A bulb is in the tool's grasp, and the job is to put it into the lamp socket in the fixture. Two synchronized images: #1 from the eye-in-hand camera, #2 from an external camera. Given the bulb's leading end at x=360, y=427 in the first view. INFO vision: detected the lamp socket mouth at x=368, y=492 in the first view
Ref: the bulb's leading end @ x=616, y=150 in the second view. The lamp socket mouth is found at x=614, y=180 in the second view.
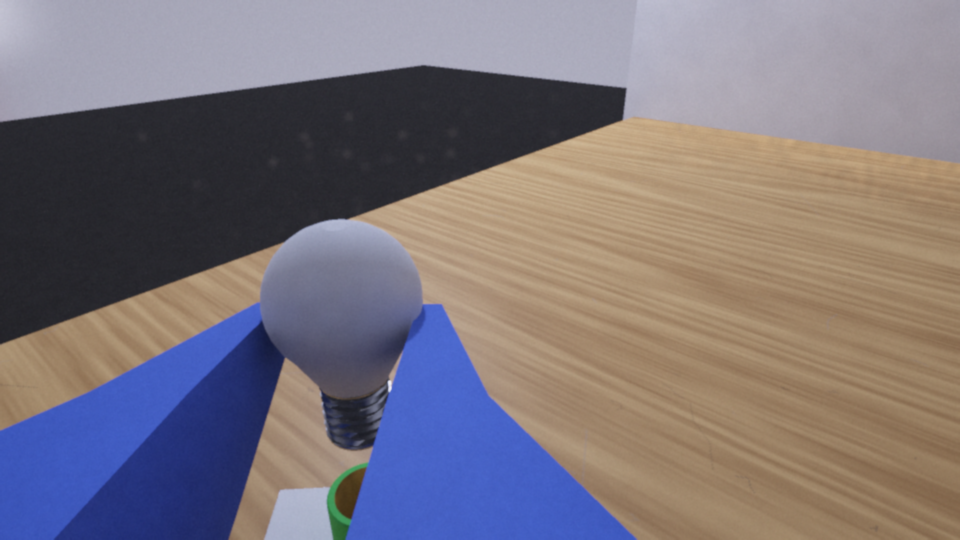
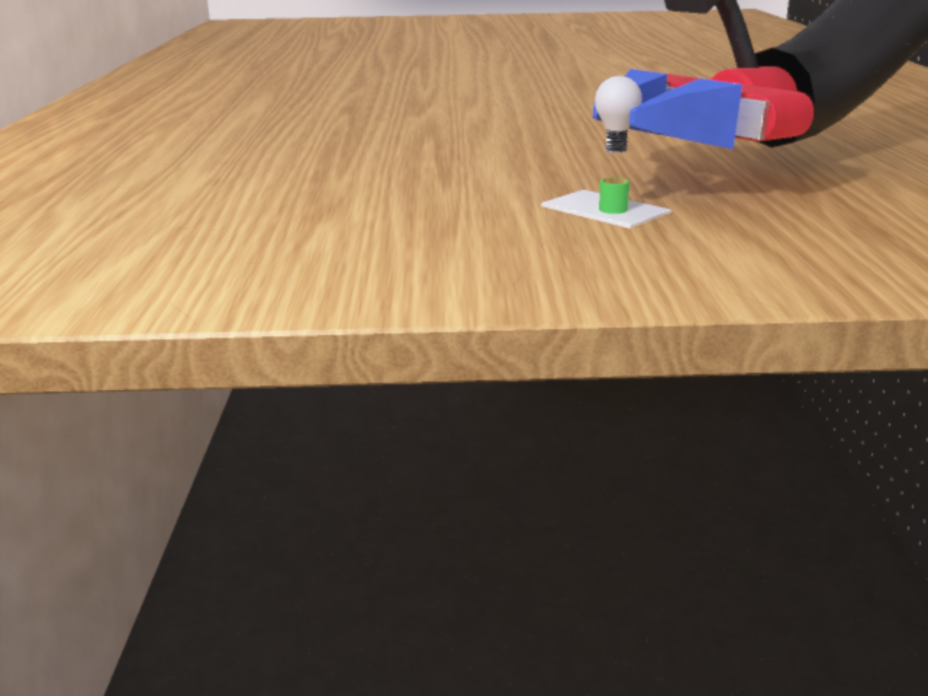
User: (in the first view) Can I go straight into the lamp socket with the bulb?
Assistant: Yes. It's lined up and straight, so slide it straight in.
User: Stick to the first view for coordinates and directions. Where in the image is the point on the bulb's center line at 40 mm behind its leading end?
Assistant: x=338, y=253
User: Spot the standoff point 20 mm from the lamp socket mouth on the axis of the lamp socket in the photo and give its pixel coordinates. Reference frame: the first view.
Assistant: x=359, y=424
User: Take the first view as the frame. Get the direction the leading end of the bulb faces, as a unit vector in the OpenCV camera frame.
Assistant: [0.00, 0.89, 0.46]
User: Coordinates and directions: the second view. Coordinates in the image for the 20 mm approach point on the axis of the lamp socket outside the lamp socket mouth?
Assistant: x=616, y=149
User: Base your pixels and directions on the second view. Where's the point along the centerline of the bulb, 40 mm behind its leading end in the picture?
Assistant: x=619, y=85
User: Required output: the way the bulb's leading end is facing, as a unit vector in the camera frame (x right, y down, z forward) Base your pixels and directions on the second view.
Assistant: [0.02, 0.90, 0.43]
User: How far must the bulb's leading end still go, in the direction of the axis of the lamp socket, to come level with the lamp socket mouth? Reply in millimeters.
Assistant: 19.0 mm
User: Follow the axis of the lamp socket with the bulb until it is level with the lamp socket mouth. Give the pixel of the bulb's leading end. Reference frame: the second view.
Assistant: x=614, y=180
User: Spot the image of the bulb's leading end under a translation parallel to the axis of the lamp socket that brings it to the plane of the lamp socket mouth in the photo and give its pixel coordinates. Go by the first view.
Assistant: x=369, y=492
